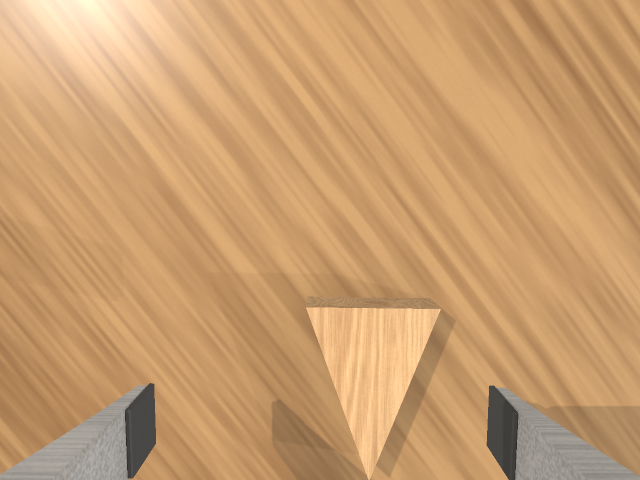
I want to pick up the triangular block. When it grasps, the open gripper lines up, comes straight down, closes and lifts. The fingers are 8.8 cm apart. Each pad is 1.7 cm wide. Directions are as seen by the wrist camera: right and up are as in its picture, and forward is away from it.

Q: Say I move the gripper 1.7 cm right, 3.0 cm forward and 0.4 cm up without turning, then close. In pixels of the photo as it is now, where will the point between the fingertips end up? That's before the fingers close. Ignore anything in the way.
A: [373, 369]

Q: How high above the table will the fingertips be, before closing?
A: 1.9 cm

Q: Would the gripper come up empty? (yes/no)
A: yes
